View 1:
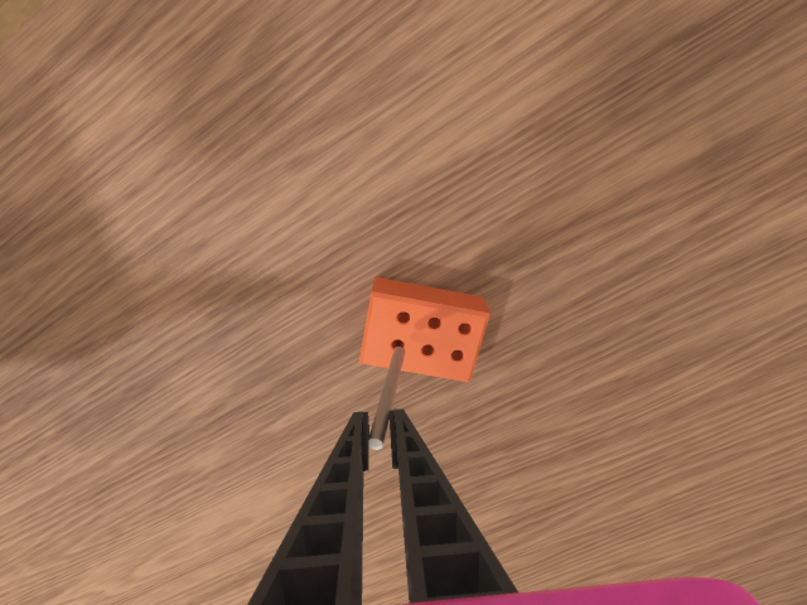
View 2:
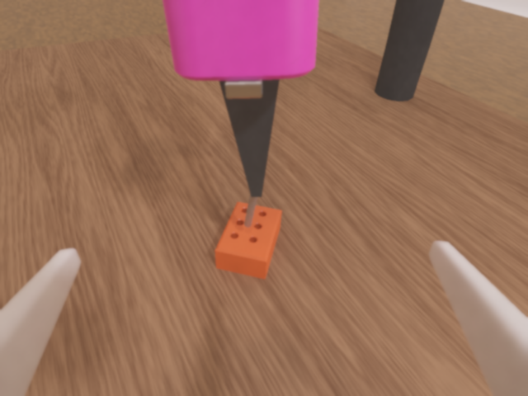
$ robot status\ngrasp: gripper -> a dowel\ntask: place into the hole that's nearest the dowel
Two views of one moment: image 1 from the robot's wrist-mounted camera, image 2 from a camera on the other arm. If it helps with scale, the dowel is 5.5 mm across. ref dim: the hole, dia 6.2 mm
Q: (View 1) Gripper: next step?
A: Tilt the dowel's back end 7° right and 7° closer to the camera, pivoting on its tip. Shift the dowel 0.0009 m left and 0.0047 m farther from the camera. Then push it straight in.
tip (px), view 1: (399, 351)
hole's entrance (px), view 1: (397, 345)
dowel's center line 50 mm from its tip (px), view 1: (377, 433)
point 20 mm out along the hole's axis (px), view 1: (396, 366)
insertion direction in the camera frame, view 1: [0.01, -0.38, 0.92]
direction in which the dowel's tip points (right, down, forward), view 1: [0.15, -0.49, 0.86]
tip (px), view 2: (247, 224)
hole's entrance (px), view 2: (253, 239)
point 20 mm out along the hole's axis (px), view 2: (253, 220)
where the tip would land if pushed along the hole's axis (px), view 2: (247, 237)
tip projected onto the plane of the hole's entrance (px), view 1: (400, 337)
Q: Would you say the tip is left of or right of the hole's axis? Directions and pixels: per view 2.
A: left
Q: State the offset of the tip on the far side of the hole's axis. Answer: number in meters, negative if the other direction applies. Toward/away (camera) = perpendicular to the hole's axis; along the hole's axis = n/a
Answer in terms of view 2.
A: +0.0014
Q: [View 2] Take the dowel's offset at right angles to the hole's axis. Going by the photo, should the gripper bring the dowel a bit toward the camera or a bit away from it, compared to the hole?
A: A bit toward the camera, 1.4 mm.
